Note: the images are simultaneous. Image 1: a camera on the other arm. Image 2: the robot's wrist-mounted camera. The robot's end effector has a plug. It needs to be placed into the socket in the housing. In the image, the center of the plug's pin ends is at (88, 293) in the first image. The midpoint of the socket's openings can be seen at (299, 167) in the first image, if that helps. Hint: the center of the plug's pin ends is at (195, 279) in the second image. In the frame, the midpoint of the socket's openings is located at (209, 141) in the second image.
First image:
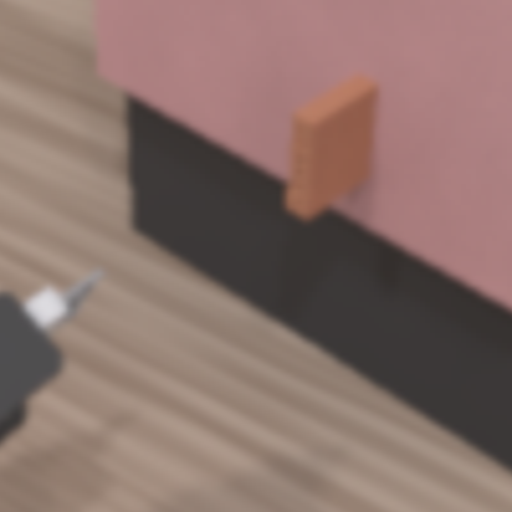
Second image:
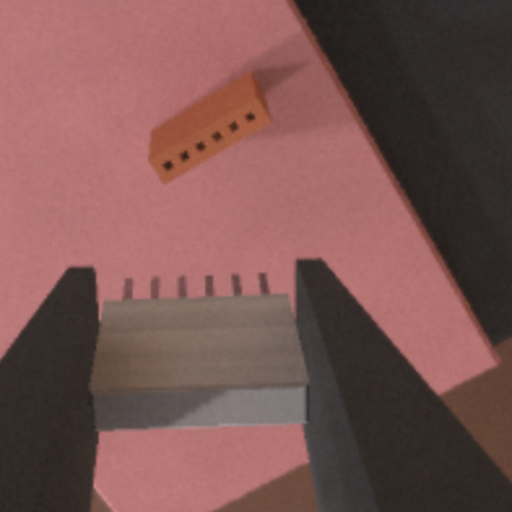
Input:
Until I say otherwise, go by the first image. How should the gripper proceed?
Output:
Turn the plug 30° counterclockwise, as seen from its tail end. Shift the plug 1 mm down in the image and 2 mm farther from the camera. Then slide it straight in.
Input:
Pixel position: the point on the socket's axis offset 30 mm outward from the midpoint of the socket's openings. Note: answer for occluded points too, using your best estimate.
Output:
(148, 263)
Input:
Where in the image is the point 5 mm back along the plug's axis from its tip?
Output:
(59, 312)
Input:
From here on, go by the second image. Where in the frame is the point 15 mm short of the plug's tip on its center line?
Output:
(198, 351)
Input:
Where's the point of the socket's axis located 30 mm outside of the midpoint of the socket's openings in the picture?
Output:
(215, 227)
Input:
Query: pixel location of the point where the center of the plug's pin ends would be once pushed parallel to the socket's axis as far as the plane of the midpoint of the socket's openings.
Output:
(193, 146)
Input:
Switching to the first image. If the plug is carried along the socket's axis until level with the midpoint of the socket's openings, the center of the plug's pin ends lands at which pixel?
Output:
(303, 156)
